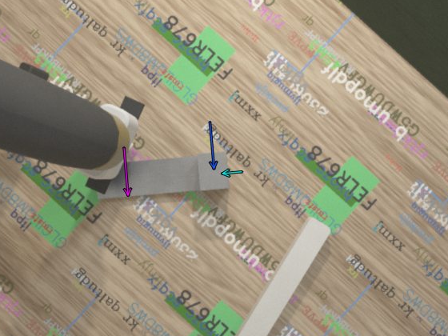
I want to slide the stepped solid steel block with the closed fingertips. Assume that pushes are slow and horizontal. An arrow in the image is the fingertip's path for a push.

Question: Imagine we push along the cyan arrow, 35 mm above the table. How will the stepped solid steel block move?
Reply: It slides along with almost no turn.
